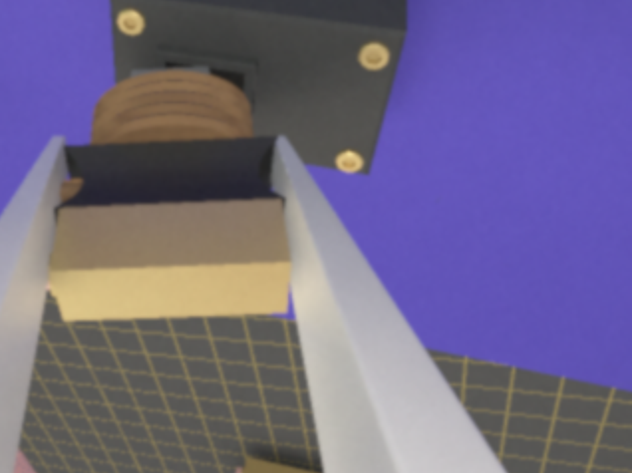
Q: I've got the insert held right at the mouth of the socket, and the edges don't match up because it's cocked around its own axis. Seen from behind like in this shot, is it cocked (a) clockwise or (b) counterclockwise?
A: b

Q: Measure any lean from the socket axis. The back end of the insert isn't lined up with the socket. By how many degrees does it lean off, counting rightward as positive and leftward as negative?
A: +14°

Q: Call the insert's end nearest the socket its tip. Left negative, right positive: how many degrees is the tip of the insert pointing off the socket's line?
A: -14°

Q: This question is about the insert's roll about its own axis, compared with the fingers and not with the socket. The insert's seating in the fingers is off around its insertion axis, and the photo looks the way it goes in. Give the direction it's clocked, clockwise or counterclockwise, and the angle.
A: counterclockwise, 4°

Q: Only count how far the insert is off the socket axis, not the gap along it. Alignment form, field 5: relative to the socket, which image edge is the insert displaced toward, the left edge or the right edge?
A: Left edge

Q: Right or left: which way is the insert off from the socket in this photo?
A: It's off to the left.
